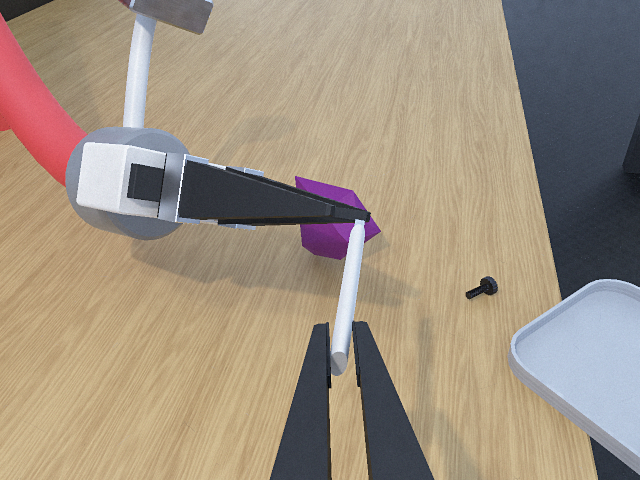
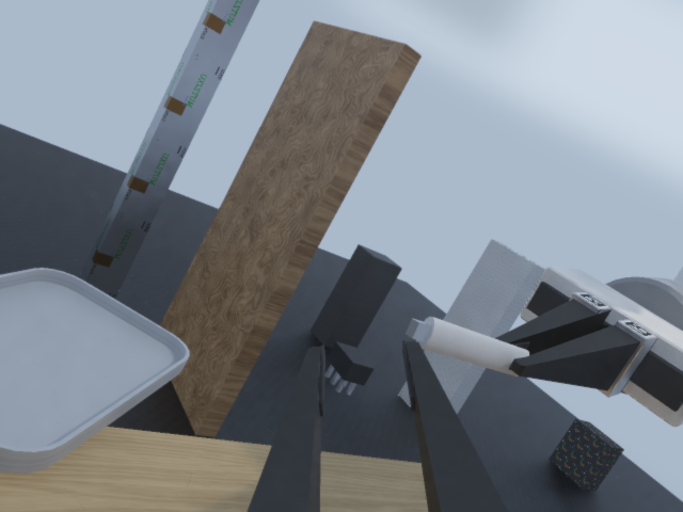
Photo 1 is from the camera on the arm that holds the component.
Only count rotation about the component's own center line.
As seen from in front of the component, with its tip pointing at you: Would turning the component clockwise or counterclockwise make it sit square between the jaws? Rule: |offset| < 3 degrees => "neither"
clockwise

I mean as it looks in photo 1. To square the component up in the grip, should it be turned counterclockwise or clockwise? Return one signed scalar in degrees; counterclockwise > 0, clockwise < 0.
11

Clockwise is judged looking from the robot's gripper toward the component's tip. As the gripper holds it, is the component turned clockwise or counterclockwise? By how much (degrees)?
11 degrees clockwise
